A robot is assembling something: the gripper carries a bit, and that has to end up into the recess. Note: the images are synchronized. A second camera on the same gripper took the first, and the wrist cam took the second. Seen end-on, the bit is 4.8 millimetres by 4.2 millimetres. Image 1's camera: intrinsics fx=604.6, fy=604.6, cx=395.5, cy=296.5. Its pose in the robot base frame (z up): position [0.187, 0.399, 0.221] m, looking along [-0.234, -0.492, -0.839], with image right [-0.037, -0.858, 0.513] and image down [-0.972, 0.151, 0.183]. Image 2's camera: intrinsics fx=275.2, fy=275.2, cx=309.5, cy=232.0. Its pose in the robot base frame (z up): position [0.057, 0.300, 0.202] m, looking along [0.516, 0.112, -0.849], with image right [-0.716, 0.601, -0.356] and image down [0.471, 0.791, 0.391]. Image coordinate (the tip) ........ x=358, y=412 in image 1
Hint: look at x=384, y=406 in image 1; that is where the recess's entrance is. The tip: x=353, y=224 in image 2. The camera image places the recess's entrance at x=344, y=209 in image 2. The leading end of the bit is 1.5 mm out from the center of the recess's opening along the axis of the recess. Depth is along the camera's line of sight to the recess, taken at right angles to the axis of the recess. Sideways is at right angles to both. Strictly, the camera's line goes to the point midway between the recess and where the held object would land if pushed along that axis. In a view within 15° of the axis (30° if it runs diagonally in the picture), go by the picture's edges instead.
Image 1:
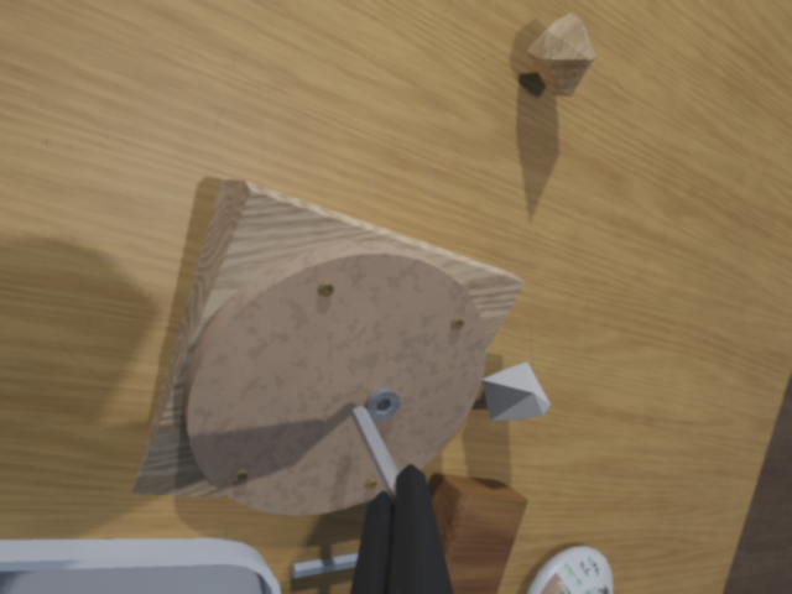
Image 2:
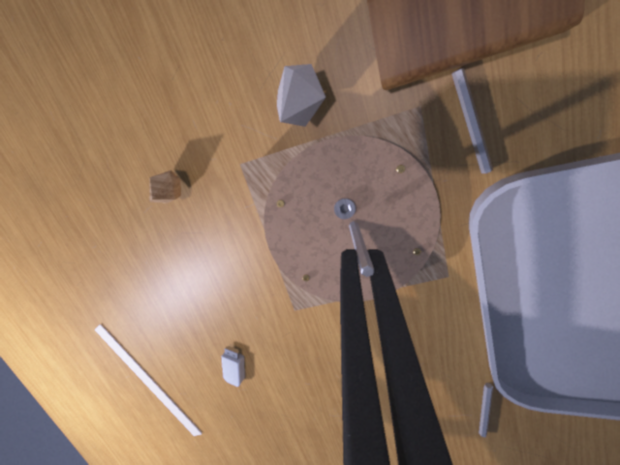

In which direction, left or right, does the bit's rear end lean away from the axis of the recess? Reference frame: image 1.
left
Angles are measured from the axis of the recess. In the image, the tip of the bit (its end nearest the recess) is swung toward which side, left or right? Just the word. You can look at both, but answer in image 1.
right
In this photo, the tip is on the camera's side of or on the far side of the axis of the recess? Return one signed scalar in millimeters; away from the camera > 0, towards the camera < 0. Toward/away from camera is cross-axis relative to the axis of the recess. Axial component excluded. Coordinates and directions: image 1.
-5
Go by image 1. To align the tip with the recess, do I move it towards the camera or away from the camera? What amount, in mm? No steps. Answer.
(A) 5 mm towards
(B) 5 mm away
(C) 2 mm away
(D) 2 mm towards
B
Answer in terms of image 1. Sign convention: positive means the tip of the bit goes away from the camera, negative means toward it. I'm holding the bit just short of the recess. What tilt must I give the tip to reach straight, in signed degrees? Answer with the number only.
-2
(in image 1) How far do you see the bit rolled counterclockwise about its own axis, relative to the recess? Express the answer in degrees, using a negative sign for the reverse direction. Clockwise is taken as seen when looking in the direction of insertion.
-18
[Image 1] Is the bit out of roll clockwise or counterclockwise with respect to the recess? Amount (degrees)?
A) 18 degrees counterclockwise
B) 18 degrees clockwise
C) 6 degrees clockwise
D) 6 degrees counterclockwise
B
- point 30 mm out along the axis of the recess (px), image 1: x=428, y=474
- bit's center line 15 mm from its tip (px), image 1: x=374, y=445
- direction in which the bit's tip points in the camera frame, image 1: [-0.35, -0.46, 0.81]
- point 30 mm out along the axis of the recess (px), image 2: x=347, y=227
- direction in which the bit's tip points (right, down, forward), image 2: [0.04, -0.38, 0.93]
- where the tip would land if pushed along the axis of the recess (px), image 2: x=353, y=223
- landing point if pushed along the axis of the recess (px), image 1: x=356, y=408
